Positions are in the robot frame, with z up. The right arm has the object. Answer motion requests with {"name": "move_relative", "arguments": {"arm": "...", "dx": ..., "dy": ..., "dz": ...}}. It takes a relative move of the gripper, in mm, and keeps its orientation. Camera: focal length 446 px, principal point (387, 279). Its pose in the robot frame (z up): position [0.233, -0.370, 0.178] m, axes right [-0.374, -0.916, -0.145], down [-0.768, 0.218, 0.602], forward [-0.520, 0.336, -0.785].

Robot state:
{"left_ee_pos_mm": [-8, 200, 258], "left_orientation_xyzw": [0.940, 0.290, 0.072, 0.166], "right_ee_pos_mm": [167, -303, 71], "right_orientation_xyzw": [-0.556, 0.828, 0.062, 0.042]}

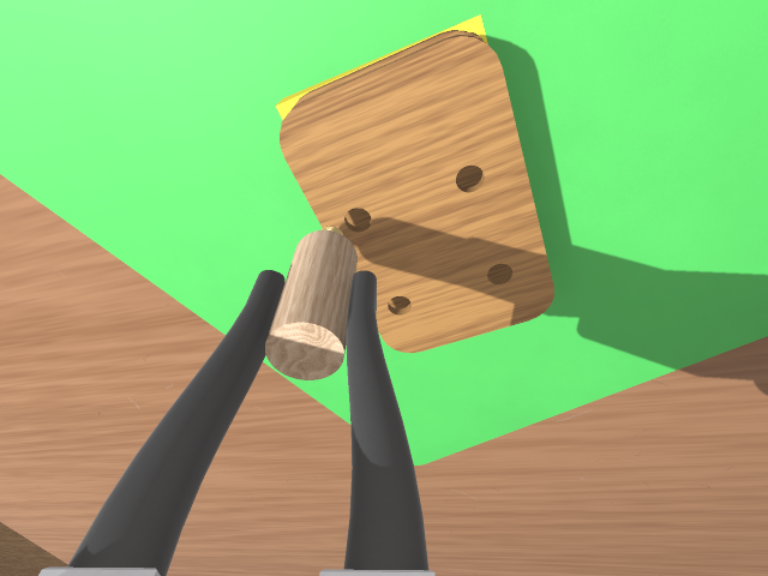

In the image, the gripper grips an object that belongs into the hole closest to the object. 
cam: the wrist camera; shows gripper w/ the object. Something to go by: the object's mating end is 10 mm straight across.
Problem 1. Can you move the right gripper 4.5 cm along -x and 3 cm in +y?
{"name": "move_relative", "arguments": {"arm": "right", "dx": -45, "dy": 30, "dz": 0}}
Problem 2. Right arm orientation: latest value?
[-0.556, 0.828, 0.062, 0.042]
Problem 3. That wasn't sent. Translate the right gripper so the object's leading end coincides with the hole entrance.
{"name": "move_relative", "arguments": {"arm": "right", "dx": 0, "dy": -10, "dz": -8}}
